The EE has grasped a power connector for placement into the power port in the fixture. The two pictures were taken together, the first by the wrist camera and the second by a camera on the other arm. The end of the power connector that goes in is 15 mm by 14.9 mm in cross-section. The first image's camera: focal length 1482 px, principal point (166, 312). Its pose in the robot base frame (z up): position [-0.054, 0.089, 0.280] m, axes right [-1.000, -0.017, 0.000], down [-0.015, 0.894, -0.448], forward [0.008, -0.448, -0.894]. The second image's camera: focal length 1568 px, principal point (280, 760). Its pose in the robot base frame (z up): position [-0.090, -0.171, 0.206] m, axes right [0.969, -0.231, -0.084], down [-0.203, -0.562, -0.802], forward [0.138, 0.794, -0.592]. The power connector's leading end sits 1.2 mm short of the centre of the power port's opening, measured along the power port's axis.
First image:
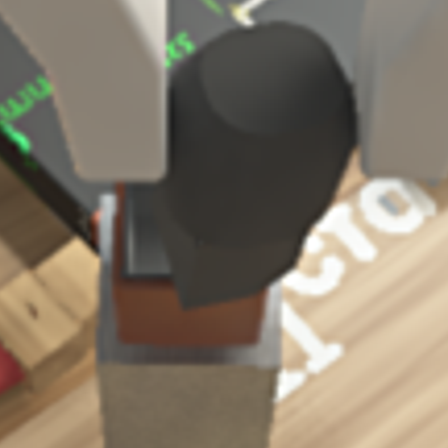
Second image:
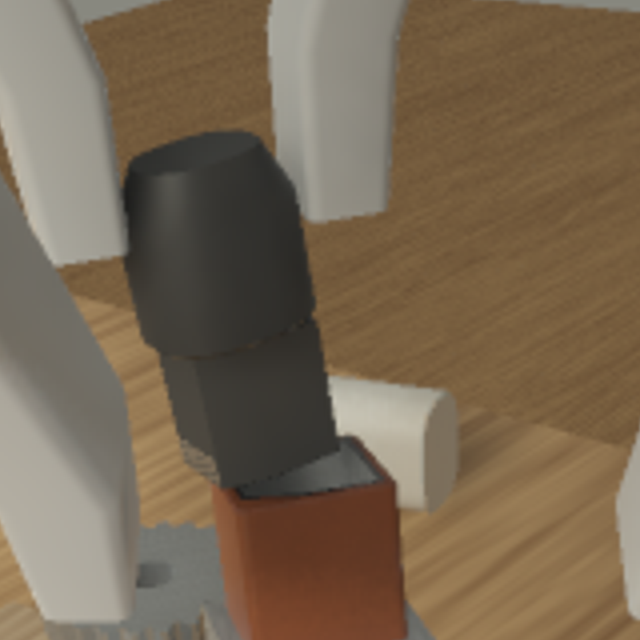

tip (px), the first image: (225, 245)
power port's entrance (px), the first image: (191, 216)
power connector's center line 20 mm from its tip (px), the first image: (249, 160)
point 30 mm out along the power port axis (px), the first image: (195, 95)
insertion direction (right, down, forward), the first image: [0.00, 0.36, 0.93]
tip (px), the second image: (257, 455)
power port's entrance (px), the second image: (299, 470)
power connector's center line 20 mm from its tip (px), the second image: (223, 296)
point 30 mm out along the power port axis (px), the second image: (271, 212)
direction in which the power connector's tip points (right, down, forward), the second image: [0.18, 0.79, 0.58]
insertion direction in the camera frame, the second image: [0.11, 0.85, 0.51]
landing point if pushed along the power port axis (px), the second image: (258, 464)
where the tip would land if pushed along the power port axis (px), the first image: (224, 249)
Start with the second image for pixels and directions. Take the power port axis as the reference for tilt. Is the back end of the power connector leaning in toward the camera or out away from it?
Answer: toward
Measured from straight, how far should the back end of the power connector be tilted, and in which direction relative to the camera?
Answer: 5.1°, away from the camera
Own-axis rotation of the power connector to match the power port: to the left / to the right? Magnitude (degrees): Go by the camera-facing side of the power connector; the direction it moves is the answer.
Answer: 15.6° left
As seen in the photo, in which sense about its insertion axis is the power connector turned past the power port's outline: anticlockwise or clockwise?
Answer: anticlockwise
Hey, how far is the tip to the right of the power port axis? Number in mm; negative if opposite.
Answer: -4.8
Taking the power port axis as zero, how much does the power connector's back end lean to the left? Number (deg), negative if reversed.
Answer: 4.6
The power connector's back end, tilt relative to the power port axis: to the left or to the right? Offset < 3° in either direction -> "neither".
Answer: left
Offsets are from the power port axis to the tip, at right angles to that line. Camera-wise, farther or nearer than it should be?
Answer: Farther
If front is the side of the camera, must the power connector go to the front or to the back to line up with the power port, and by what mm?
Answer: To the front, 3.6 mm.
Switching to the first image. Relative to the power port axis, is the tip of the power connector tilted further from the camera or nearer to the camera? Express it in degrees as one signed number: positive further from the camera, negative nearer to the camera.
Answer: -4.5
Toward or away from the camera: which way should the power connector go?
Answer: Away from the camera
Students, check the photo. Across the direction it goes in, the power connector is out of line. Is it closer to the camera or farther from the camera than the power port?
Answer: Closer
